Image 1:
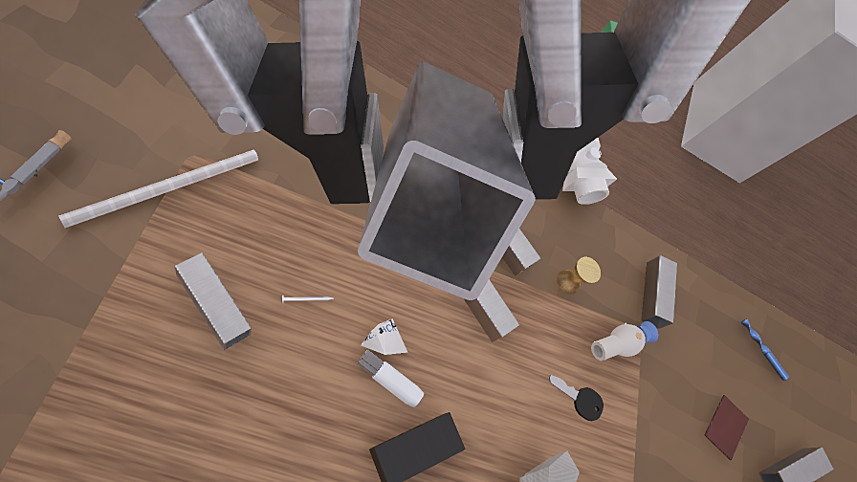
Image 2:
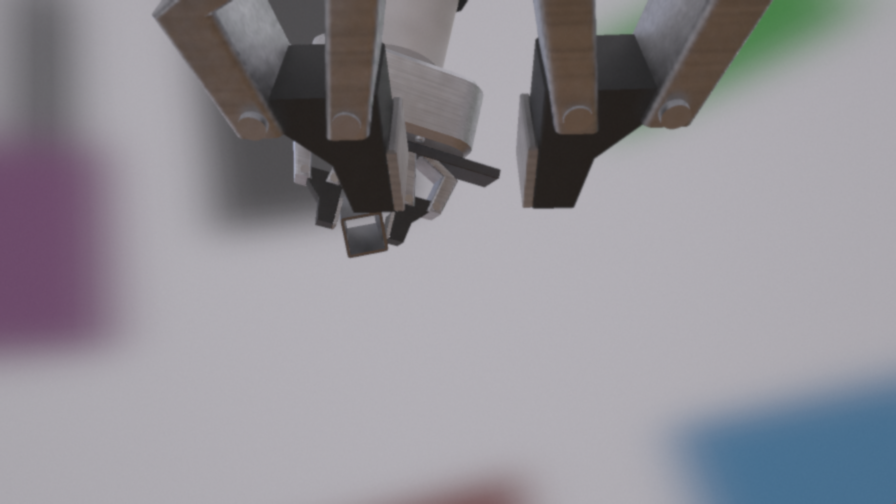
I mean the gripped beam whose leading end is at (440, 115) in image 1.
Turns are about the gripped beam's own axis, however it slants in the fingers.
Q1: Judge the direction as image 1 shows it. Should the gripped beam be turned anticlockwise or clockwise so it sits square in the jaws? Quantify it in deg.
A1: 26 deg anticlockwise

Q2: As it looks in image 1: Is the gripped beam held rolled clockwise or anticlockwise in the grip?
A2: Clockwise

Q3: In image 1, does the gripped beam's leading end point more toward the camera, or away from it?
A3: Away

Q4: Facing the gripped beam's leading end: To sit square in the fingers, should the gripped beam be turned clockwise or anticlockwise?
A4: Clockwise

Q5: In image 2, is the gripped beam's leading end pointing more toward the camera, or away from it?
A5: Toward
